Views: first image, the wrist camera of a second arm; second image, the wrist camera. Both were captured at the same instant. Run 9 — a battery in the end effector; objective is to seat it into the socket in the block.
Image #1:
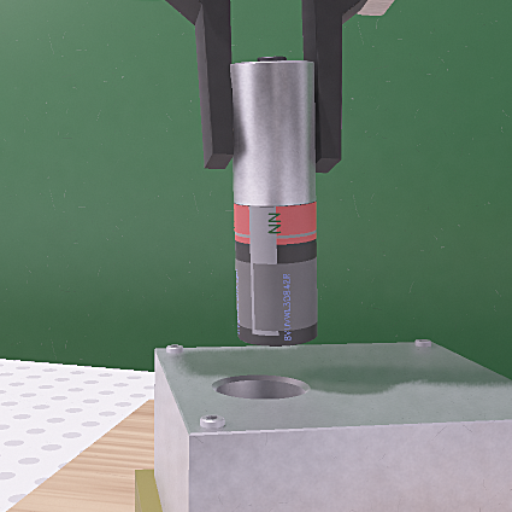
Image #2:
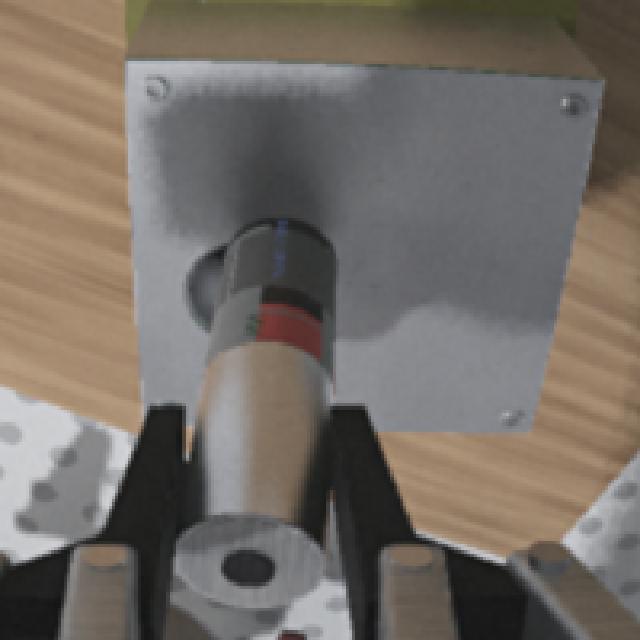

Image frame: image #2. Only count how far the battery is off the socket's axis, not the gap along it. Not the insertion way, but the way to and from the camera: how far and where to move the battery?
14 mm farther from the camera
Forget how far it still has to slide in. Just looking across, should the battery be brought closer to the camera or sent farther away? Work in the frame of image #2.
farther away
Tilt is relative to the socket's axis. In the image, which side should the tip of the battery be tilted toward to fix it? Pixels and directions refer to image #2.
Left
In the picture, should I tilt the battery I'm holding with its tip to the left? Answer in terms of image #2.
Yes
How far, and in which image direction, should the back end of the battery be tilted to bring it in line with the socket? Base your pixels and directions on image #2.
3° to the right
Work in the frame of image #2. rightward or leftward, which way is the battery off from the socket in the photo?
rightward
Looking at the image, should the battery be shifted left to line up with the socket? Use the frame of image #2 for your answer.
Yes
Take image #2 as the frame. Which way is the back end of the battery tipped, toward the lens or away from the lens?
Away from the lens
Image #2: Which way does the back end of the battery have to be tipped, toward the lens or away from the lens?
Toward the lens
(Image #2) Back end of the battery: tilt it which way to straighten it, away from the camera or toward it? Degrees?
Toward the camera, 5°
